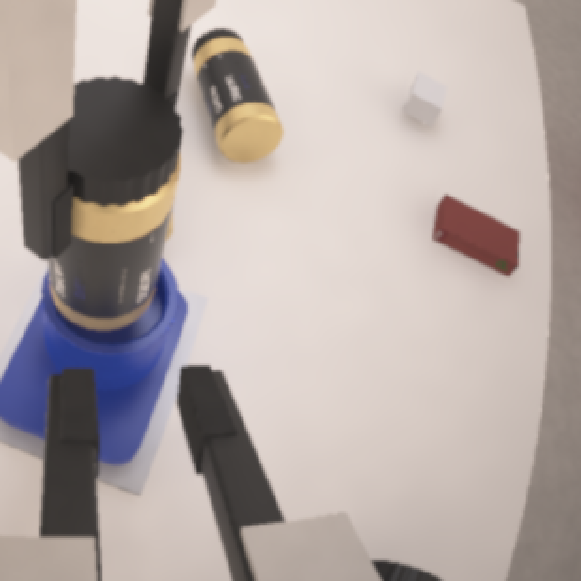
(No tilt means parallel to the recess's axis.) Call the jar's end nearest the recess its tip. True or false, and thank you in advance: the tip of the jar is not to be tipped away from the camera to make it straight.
True
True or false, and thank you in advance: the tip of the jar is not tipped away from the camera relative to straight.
False
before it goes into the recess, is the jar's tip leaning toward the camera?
no
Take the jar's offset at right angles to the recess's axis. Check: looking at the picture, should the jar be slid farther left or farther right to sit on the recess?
Farther right
